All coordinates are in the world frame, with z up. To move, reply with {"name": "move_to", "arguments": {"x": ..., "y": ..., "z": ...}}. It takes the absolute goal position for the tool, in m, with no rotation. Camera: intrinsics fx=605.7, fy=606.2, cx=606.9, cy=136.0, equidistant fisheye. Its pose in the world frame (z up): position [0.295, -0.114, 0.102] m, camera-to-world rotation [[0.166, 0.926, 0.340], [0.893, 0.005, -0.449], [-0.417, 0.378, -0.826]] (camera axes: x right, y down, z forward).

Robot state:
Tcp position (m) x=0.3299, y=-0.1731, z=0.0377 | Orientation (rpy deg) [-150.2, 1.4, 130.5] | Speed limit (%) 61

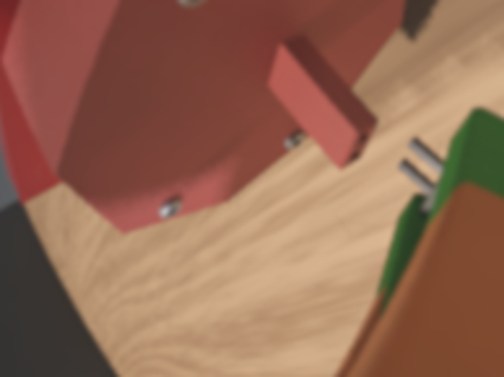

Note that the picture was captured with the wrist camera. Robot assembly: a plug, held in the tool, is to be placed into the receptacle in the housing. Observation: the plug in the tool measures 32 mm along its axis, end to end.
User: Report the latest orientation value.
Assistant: [-150.2, 1.4, 130.5]

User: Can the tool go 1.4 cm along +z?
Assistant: {"name": "move_to", "arguments": {"x": 0.3299, "y": -0.1731, "z": 0.0517}}
